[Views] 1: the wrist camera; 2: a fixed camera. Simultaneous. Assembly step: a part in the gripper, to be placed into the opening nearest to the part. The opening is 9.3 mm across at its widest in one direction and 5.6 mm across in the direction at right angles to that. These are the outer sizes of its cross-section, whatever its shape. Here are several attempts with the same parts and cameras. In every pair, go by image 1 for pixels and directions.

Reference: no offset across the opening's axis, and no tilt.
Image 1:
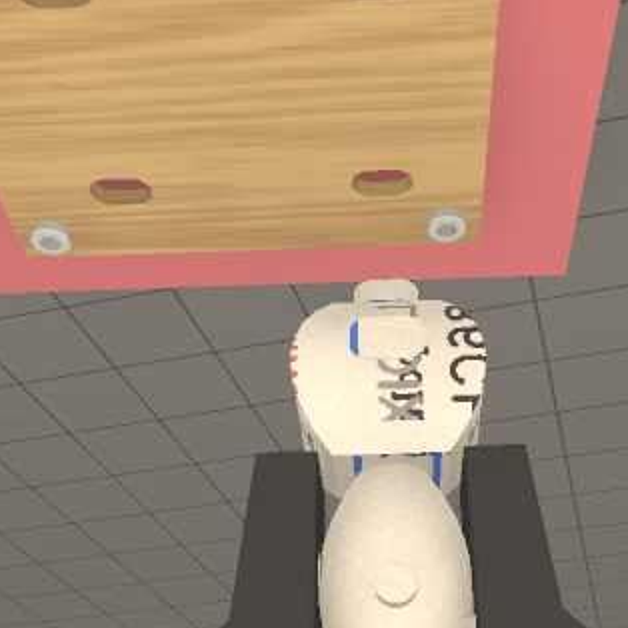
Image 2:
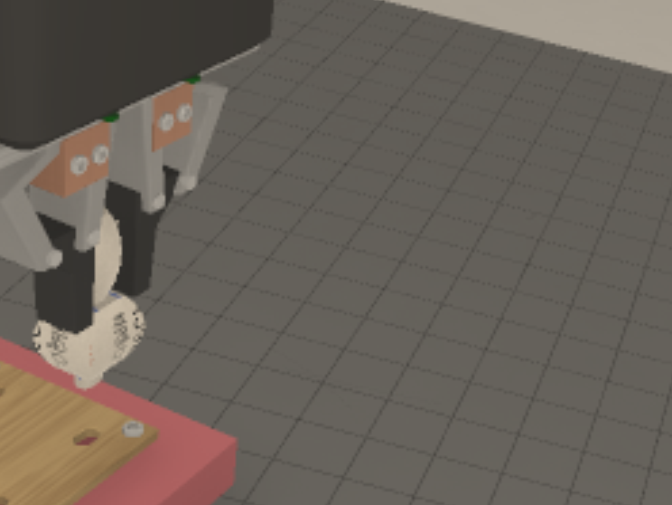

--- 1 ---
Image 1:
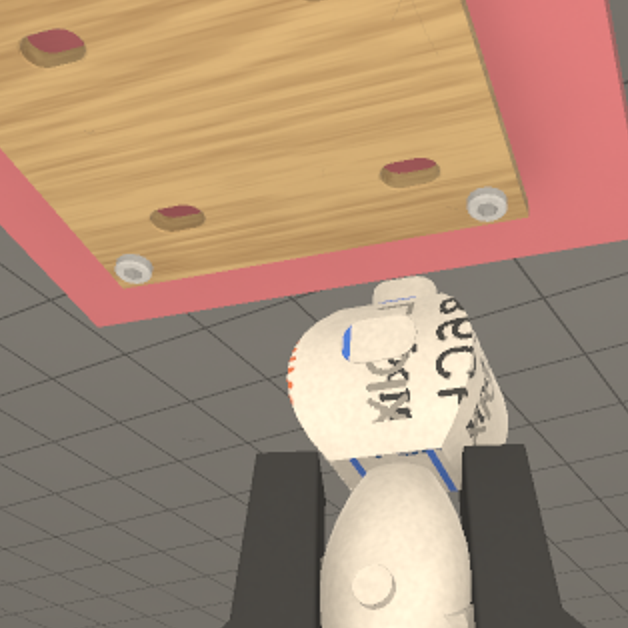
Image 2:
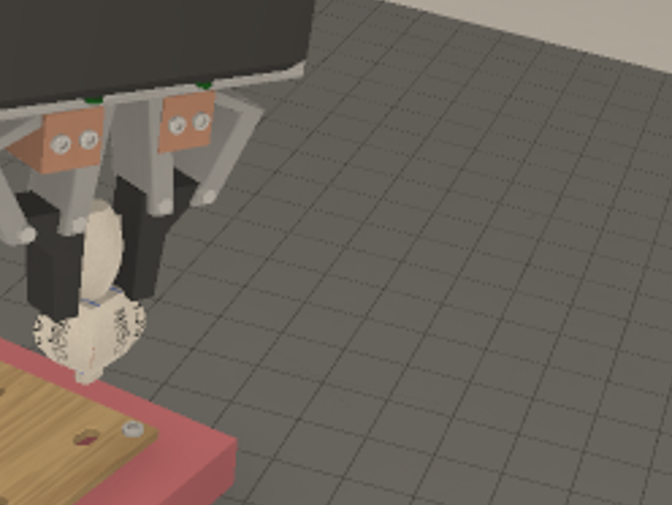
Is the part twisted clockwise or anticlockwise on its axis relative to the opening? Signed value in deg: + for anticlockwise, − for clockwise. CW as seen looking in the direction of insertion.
0
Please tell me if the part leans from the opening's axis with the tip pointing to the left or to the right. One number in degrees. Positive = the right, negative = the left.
0
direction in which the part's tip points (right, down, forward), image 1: [0.03, -0.82, 0.57]

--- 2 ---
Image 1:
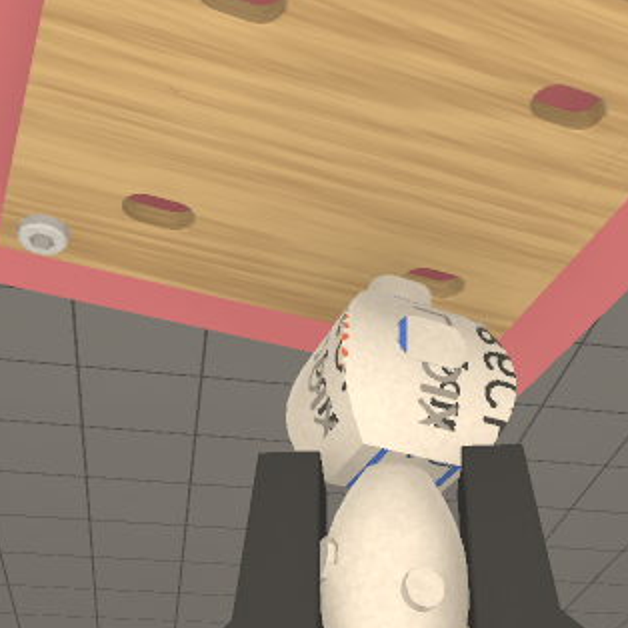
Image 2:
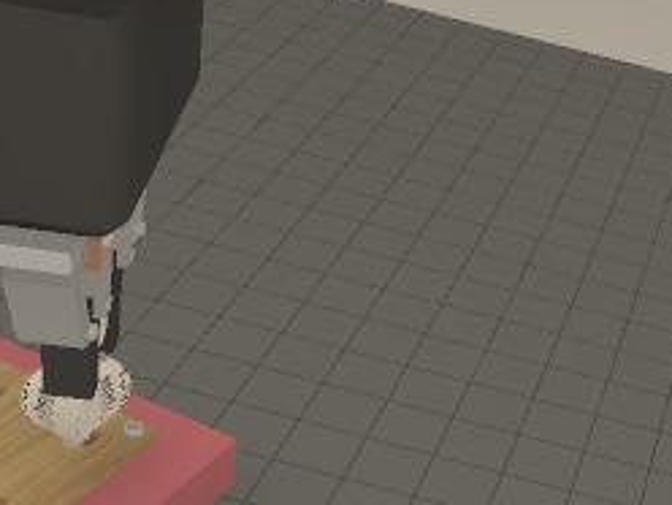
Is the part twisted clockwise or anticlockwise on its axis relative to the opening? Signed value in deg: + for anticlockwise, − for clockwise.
-1
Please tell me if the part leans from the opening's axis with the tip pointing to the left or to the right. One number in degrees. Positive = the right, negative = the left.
3
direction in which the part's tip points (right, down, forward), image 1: [0.02, -0.82, 0.57]

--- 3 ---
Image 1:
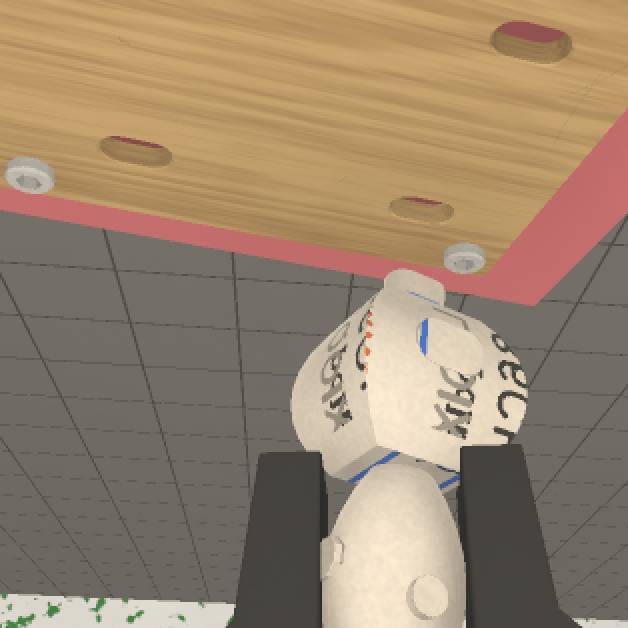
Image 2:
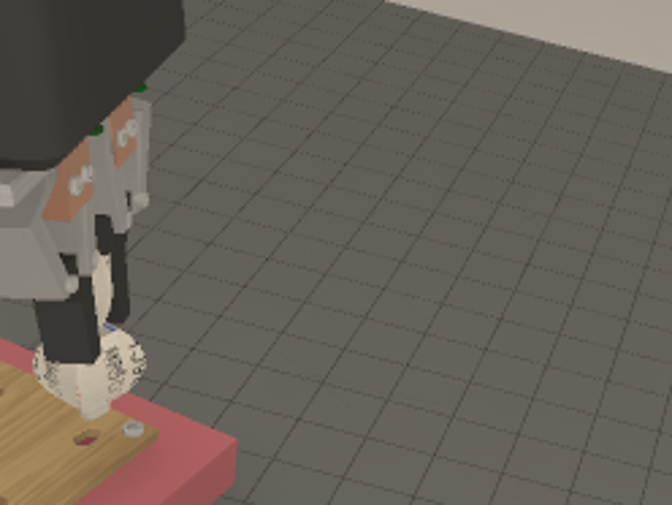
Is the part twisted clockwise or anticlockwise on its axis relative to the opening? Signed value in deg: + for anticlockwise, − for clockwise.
-13
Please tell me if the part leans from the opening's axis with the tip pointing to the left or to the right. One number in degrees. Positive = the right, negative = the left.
2
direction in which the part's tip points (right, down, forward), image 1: [0.07, -0.85, 0.52]

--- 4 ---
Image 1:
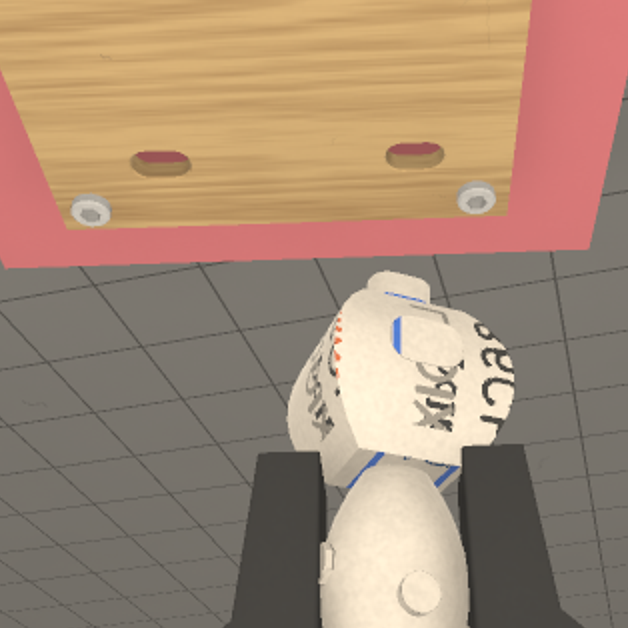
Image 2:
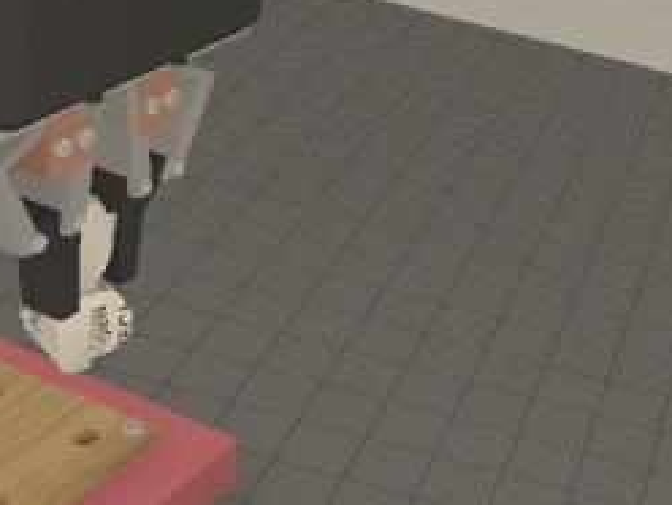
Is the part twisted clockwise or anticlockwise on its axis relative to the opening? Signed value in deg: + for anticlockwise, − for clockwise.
-22
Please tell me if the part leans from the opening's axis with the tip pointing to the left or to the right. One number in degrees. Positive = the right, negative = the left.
3
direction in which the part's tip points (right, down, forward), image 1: [0.01, -0.85, 0.53]
